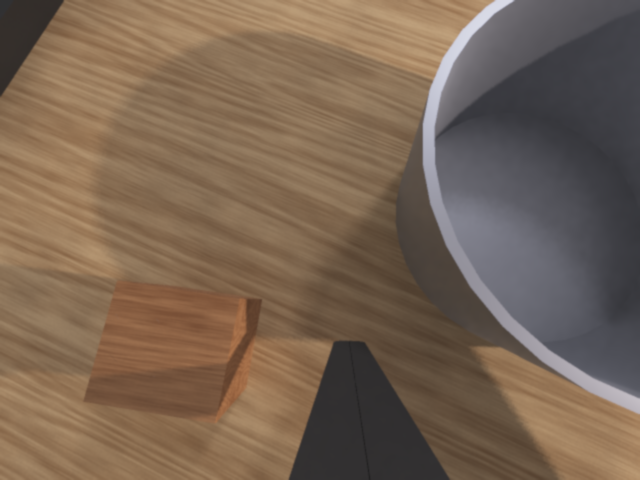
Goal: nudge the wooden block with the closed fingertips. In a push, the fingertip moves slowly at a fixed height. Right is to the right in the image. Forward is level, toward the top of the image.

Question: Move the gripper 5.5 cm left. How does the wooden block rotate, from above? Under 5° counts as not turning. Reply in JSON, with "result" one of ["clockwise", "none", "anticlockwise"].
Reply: {"result": "none"}

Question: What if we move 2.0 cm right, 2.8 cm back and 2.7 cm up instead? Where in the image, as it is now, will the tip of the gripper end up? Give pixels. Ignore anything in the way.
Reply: [434, 473]

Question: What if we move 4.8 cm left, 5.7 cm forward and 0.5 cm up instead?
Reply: [226, 199]

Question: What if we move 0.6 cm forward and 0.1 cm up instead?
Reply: [348, 330]
